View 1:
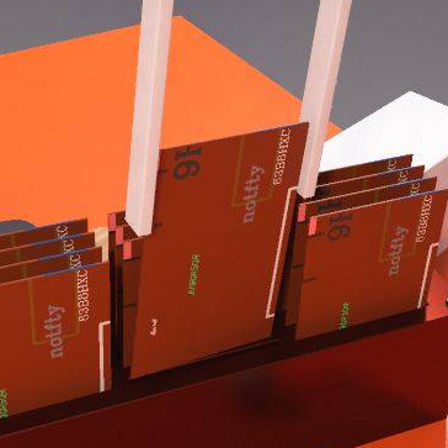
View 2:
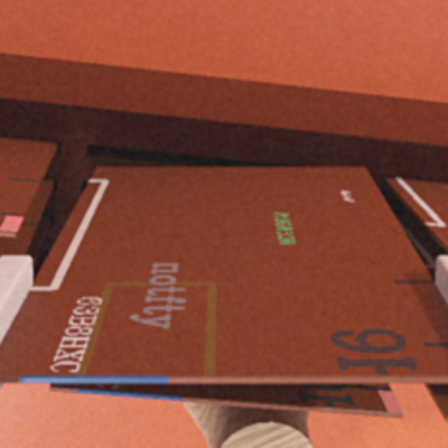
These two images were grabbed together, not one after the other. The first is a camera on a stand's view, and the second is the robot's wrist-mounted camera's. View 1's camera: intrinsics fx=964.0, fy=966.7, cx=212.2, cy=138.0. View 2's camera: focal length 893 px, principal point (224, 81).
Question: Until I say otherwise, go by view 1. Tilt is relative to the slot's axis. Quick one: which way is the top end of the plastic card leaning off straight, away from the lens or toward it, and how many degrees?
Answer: Away from the lens, 1.9°
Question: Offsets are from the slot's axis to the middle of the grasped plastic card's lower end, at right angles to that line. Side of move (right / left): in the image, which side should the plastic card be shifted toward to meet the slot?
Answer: Right
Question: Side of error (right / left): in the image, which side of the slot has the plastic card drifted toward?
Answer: Left
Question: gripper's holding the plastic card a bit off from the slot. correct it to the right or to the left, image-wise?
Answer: to the right
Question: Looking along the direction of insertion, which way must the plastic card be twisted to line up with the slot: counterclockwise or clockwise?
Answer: clockwise
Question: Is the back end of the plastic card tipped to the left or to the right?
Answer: right
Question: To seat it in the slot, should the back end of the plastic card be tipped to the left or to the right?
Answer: left
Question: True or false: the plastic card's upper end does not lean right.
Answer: false
